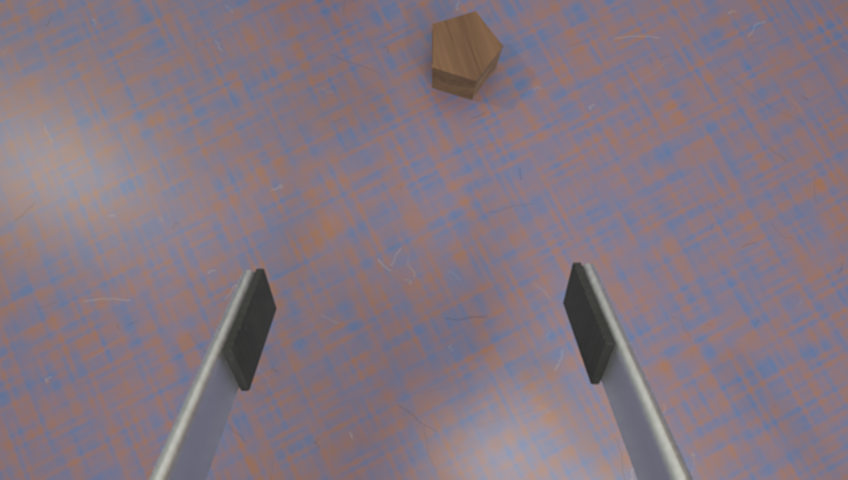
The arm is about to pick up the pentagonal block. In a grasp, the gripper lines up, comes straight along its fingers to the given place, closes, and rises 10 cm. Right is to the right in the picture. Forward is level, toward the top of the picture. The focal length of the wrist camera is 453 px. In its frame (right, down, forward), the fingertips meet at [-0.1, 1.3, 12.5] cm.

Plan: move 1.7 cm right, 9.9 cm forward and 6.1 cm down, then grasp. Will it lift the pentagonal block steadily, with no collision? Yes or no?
No
